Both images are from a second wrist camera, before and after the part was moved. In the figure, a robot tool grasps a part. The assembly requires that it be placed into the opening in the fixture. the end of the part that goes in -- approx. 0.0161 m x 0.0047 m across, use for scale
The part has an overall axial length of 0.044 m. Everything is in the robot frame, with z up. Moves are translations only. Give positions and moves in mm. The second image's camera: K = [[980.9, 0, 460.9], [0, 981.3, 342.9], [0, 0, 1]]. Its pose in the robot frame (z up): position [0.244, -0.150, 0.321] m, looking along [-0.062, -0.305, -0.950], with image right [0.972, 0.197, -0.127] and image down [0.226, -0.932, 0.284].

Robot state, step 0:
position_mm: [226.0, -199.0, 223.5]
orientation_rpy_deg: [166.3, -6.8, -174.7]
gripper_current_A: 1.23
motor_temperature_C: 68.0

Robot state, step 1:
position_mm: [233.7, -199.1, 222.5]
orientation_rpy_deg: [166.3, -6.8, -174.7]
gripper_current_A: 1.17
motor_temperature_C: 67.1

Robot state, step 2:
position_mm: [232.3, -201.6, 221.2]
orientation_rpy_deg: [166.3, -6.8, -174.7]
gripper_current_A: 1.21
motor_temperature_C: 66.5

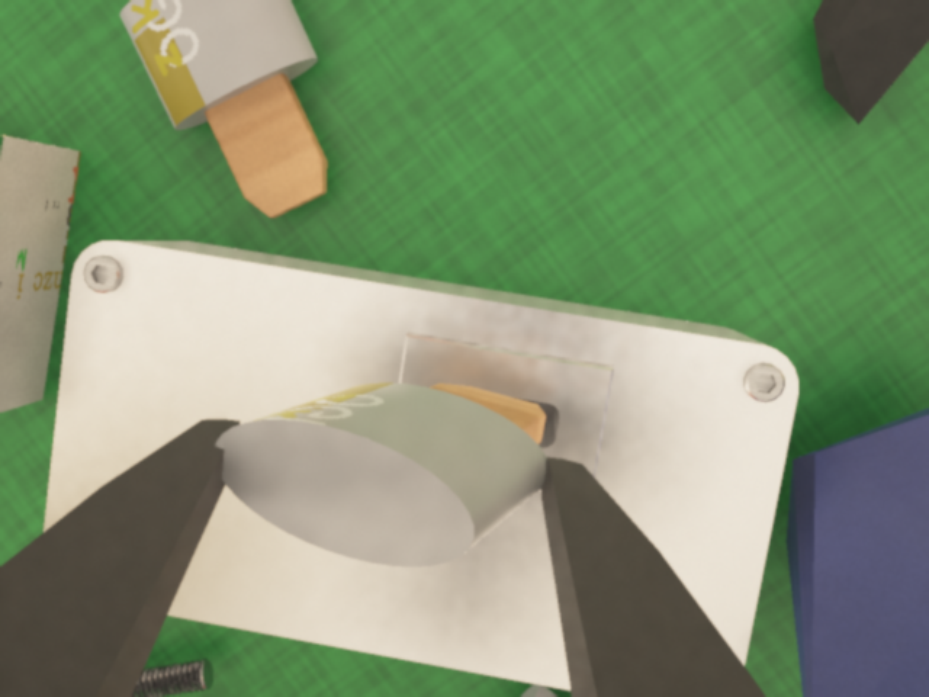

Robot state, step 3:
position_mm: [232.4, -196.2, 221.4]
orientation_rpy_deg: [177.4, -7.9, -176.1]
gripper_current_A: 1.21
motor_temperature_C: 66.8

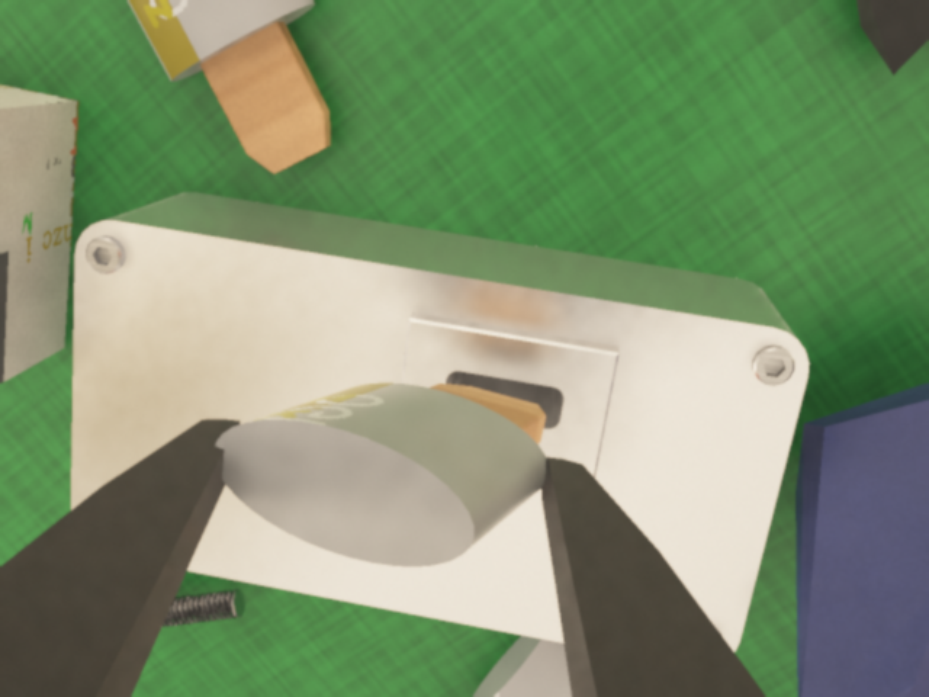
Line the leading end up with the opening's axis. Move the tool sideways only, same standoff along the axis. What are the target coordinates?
[232.3, -200.4, 221.4]
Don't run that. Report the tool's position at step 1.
[233.7, -199.1, 222.5]
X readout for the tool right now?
232.4 mm
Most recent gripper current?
1.21 A
